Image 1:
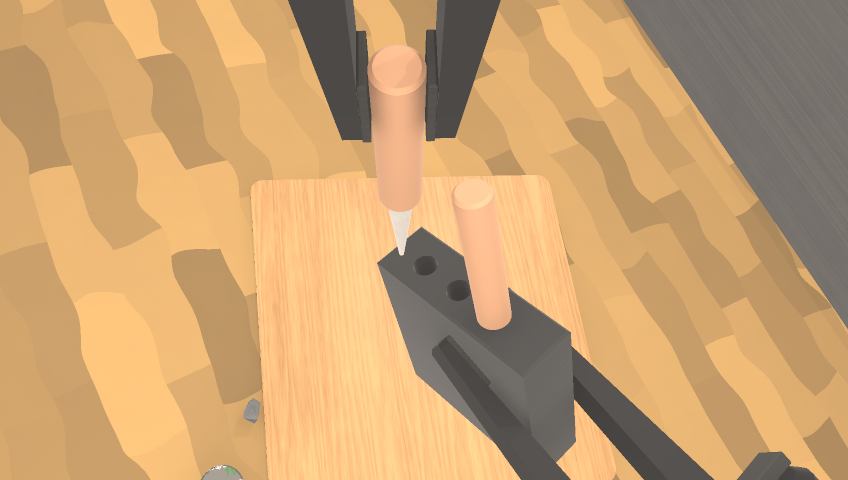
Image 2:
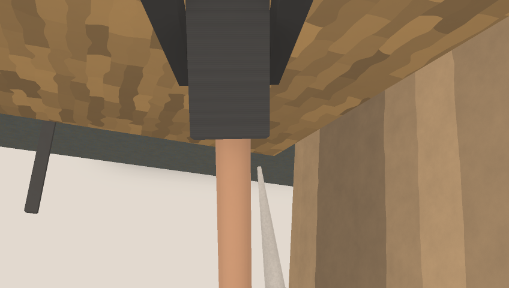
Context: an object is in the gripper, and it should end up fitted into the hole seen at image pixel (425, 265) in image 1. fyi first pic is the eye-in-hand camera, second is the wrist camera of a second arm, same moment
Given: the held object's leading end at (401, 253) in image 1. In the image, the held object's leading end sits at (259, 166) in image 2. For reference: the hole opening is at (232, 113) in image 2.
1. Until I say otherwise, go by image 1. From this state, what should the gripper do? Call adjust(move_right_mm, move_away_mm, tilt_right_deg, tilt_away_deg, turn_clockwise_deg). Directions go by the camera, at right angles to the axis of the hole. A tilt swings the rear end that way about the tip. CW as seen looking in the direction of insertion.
adjust(6.8, 9.7, -6, 22, 0)
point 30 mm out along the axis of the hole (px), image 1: (410, 210)
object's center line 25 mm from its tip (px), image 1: (400, 225)
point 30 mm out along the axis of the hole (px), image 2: (233, 184)
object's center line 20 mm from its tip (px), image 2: (265, 215)
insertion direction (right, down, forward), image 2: [-0.01, -0.98, -0.19]
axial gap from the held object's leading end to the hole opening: 21.3 mm
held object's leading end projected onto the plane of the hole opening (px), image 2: (258, 115)
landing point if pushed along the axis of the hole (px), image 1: (413, 290)
